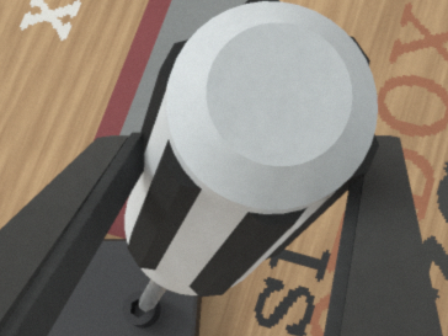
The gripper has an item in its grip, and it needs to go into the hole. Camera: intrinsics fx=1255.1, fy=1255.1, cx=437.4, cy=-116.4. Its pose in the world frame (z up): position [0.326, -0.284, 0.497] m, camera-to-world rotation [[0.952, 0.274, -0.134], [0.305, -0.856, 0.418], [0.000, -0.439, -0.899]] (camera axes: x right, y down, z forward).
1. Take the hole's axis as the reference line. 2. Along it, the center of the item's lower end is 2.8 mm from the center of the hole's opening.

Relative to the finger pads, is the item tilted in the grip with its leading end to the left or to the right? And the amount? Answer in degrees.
Left, 16 degrees
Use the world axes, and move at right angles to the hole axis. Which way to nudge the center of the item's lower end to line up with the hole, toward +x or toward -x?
-x
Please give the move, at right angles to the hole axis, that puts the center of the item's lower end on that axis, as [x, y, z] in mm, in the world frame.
[-1.7, -1.0, 0.0]
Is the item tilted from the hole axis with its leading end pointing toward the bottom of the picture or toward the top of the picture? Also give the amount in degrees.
Up, 1 degree
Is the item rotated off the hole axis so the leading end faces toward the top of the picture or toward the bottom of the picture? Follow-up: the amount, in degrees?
Up, 1 degree
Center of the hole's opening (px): (139, 307)
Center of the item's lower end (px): (146, 303)
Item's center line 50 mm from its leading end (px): (172, 262)
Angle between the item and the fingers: 38 degrees
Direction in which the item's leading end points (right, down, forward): [-0.28, 0.41, 0.87]
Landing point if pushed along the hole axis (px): (149, 305)
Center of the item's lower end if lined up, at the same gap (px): (136, 305)
